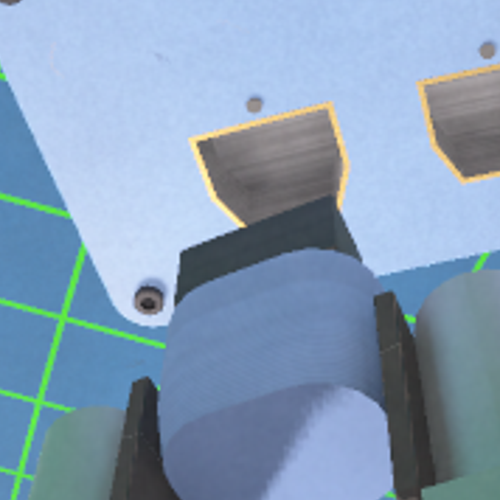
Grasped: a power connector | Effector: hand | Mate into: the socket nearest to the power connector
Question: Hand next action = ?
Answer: Turn the power connector 8° clockwise, as seen from its rear end. Shift the power connector 0.6 mm left and 3.8 mm away from the camera. Then slide it straight in.
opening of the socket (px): (276, 172)
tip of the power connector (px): (282, 272)
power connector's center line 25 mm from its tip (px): (283, 441)
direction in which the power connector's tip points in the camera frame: [-0.01, -0.70, 0.71]
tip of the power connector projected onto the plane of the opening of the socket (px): (281, 145)
